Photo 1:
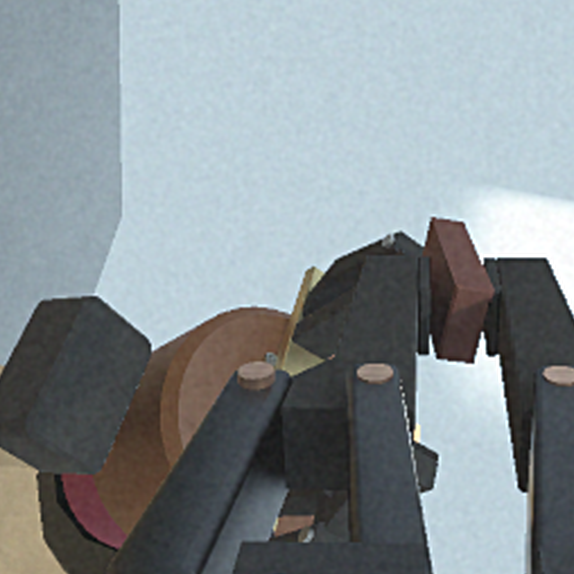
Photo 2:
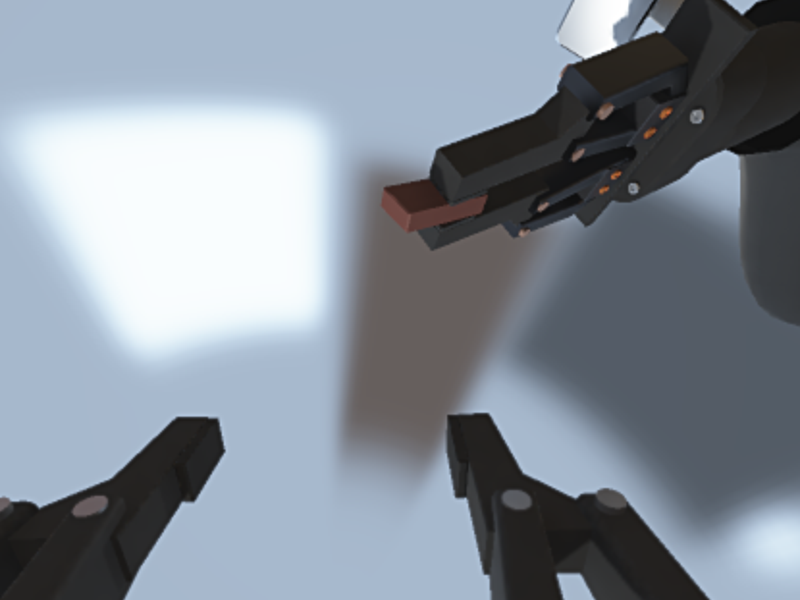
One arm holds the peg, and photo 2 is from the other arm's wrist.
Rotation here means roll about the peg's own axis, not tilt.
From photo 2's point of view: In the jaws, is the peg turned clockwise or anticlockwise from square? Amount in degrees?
anticlockwise, 12°
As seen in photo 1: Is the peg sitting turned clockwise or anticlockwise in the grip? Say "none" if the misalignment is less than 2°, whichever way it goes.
clockwise
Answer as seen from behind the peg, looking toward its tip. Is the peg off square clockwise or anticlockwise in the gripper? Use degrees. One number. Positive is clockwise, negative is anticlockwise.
12
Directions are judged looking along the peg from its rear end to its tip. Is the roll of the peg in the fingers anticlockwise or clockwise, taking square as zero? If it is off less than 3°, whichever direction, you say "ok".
clockwise
